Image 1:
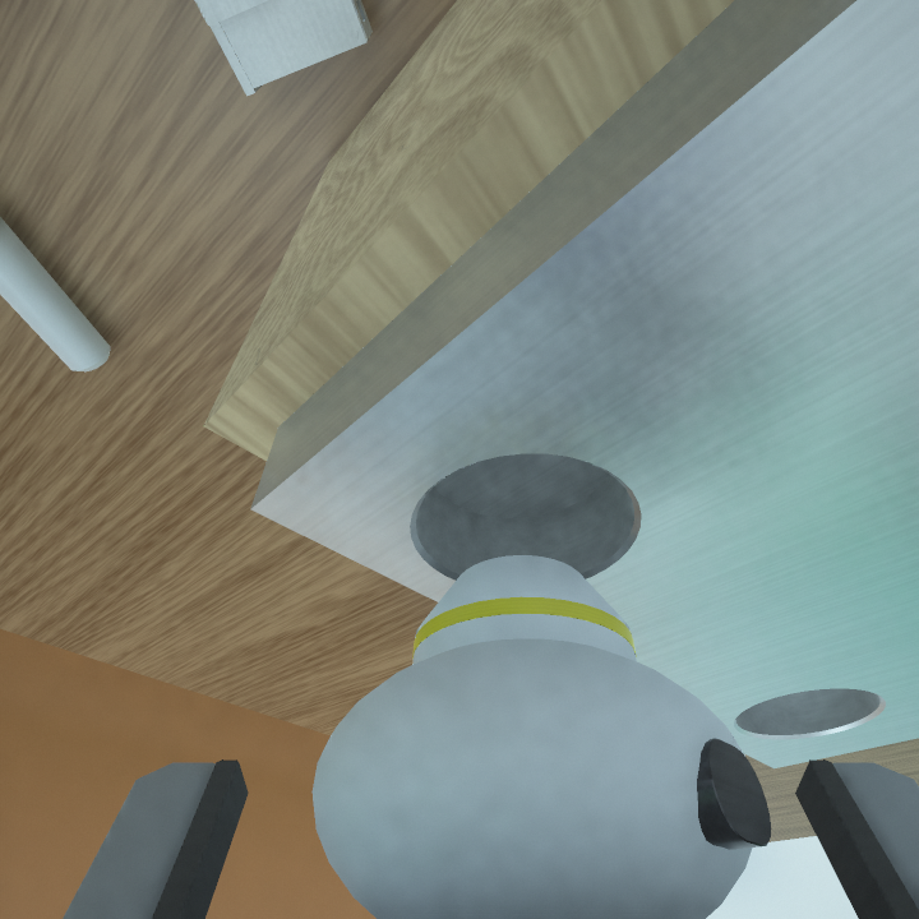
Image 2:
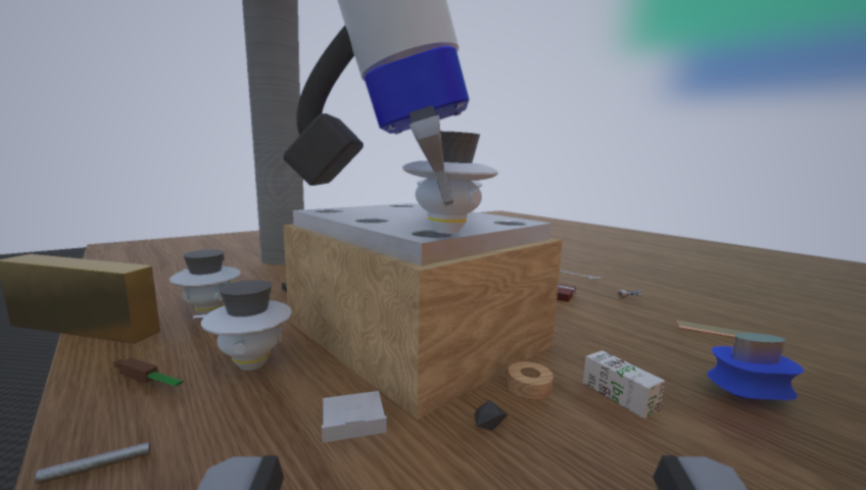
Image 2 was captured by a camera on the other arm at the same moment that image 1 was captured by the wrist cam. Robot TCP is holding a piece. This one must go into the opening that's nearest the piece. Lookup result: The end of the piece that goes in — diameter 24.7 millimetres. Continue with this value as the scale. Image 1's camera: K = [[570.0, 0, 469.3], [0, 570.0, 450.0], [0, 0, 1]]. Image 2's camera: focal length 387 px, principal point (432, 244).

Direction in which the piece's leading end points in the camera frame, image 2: [-0.05, 0.97, 0.23]
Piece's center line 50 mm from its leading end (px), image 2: (451, 149)
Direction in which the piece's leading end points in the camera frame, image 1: [0.02, -0.74, 0.68]
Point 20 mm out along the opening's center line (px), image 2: (432, 202)
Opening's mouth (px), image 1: (524, 532)
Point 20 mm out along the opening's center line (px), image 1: (539, 713)

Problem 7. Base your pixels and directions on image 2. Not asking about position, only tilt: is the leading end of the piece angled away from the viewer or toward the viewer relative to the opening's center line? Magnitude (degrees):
Away, 1°
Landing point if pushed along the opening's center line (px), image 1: (518, 575)
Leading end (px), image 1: (519, 590)
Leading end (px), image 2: (446, 231)
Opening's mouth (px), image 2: (431, 233)

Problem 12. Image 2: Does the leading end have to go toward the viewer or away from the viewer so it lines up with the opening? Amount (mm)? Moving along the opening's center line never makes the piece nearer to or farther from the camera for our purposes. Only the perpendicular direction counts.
Away, 0.3 mm
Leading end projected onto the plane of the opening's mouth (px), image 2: (446, 234)
